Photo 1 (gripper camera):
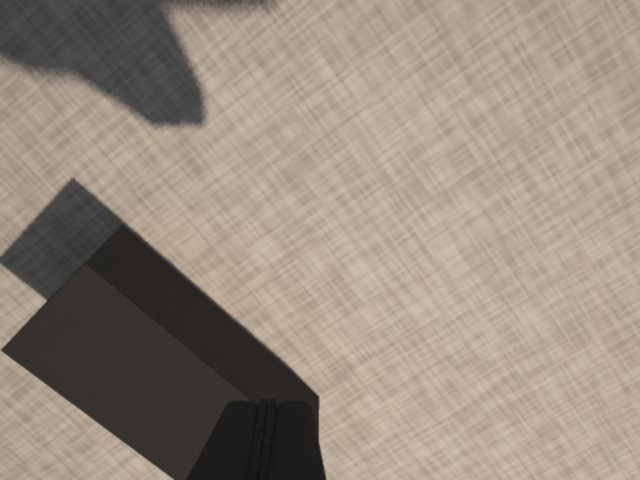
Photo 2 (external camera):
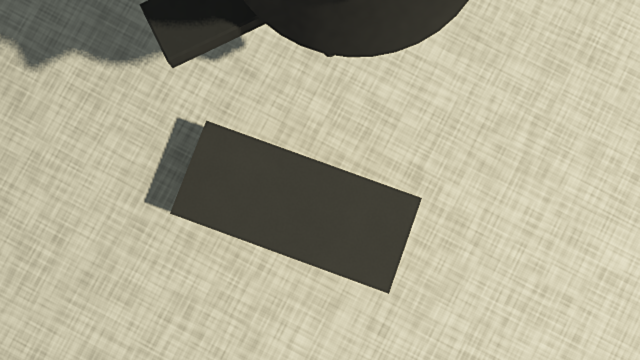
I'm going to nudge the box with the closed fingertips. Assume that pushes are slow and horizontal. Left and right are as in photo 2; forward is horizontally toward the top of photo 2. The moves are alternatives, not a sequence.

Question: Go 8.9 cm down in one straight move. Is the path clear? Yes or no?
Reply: No

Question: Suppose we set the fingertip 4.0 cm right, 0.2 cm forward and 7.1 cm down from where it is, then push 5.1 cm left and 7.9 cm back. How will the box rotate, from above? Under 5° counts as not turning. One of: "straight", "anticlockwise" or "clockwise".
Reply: clockwise

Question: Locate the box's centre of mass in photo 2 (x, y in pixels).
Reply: (297, 208)

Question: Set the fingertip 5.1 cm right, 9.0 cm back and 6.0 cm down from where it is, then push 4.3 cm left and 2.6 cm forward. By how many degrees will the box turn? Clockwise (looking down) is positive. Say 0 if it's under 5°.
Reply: 0

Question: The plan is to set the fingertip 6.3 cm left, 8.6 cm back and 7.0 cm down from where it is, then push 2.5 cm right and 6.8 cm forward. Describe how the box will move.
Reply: It slides, and turns clockwise by about 50° (seen from above).

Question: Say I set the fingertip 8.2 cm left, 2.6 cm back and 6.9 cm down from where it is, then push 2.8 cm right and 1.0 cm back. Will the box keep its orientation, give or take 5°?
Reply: Yes.

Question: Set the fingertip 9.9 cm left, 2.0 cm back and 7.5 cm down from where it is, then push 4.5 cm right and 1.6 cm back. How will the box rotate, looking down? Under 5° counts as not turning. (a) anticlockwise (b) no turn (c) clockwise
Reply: b

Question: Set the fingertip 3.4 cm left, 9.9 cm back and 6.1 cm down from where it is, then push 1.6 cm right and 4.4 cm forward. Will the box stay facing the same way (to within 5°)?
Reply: Yes.

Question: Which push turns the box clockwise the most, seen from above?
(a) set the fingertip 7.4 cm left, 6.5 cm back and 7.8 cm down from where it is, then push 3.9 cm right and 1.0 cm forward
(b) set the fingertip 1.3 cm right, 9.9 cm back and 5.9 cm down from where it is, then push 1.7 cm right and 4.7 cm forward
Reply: (a)

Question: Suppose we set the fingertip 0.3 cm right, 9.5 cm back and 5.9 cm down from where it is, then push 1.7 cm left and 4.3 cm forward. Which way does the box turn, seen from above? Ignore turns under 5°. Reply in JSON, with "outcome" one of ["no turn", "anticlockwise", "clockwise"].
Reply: {"outcome": "anticlockwise"}

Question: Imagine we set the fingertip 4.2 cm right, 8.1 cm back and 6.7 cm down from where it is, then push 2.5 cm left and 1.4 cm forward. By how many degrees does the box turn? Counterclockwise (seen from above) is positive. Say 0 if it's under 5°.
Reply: 0
